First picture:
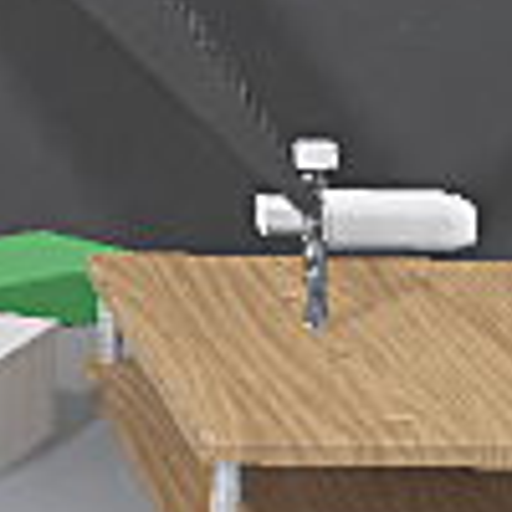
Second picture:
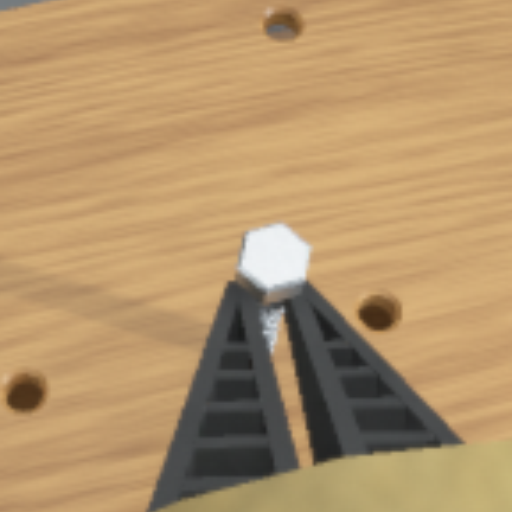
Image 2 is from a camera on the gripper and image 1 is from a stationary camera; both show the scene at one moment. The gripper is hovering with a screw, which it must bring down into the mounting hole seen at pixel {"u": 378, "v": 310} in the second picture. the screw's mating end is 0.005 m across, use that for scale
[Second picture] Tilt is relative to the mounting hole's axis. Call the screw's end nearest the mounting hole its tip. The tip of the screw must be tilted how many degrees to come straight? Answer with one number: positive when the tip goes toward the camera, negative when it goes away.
+3.9°
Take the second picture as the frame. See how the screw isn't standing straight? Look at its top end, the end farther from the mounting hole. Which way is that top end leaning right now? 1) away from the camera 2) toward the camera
2
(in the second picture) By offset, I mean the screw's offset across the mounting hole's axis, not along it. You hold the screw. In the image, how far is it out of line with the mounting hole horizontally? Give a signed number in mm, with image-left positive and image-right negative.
+15 mm
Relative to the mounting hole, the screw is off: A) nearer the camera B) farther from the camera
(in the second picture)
A
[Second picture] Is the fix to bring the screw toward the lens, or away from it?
Away from the lens, 12 mm.
